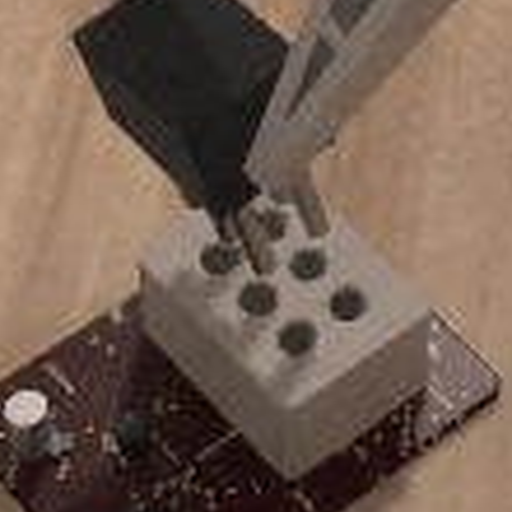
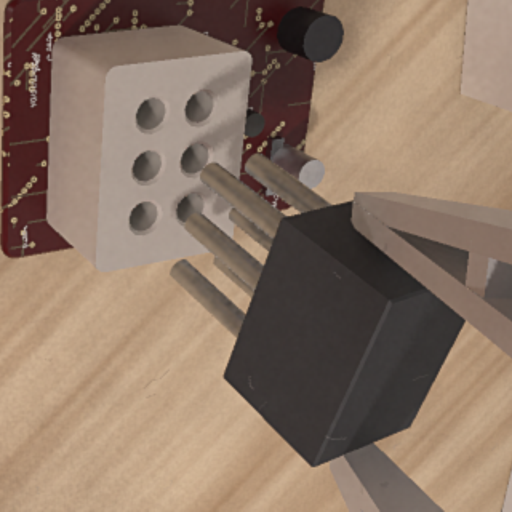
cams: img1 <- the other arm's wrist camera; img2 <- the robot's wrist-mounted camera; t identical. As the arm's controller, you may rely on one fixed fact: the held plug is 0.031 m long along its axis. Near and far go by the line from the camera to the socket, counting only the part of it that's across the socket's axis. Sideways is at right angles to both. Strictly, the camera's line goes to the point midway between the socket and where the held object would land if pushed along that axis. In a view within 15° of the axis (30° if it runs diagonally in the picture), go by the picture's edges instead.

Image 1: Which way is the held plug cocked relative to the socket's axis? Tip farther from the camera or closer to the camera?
closer
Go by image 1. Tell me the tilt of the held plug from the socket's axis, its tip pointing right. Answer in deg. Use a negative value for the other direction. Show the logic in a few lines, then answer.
Tip at (256, 214)
30 mm back along its center line: (186, 47)
If it were straight, that would be at (247, 56)
The difference has a component of 61.5 px left
At about 8.72 px/mm, that's 61.5 / 8.72 = 7.1 mm
Its back end leans asin(7.1 / 30) = 14° that way, so its tip points right
So: 14
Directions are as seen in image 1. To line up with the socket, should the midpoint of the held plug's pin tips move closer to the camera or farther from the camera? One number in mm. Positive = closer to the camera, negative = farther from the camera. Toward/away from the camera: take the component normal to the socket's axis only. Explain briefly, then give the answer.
Image 1: tip at (256, 214), socket at (282, 280)
Image 2: tip at (215, 216), socket at (173, 163)
Let g be the gap along the axis, d the offset away from image 1's camera, and s the offset to the right in image 1
s ≈ -2.8 mm
In image 1 it looks 8.3 mm out along the axis: 0.59 g + 0.81 d + 0.01 s = 8.3
In image 2 it looks 2.9 mm across the axis (down is positive): 1.0 d = 2.9
Solving: g = 10.1 mm, d = 2.9 mm
So: 2.9
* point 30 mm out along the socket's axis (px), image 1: (275, 130)
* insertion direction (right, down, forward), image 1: [-0.07, 0.68, 0.73]
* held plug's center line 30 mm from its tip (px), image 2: (395, 365)
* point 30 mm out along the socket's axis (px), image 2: (315, 255)
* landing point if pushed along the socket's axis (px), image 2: (174, 188)
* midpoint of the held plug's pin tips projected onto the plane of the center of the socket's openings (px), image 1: (259, 263)
